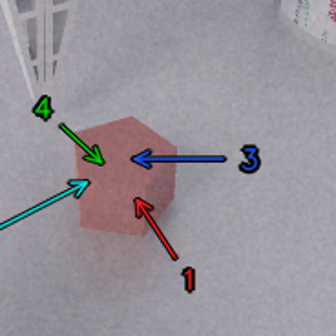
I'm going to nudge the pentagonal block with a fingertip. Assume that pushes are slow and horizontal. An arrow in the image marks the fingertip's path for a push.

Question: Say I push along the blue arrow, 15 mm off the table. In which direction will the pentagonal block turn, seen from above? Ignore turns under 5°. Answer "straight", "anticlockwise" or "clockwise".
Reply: anticlockwise
